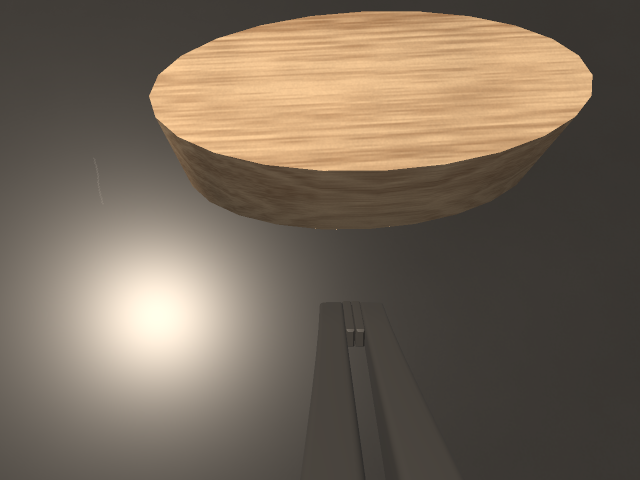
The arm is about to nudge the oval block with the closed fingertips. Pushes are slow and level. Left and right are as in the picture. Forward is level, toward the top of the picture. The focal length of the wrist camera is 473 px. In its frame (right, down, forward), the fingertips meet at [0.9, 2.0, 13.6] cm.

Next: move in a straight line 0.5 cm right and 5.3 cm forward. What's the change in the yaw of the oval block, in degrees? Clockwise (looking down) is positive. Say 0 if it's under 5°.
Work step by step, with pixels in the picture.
The push goes from [350, 308] to [362, 147].
In the picture, it goes mostly up.
The center of mass is at [366, 127]. Projected to the push's height, it's at [368, 115].
The push's line passes through the center of mass.
Pushing up, through the center of mass, slides it with almost no turn.
Answer: 0

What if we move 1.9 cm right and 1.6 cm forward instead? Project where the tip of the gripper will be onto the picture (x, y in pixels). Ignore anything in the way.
[414, 254]

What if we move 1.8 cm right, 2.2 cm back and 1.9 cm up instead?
[437, 385]

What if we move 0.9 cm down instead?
[348, 314]

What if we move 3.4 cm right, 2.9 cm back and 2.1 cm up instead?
[511, 417]

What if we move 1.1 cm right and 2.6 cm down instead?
[377, 325]

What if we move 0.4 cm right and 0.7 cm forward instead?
[364, 285]

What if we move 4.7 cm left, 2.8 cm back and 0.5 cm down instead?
[180, 413]
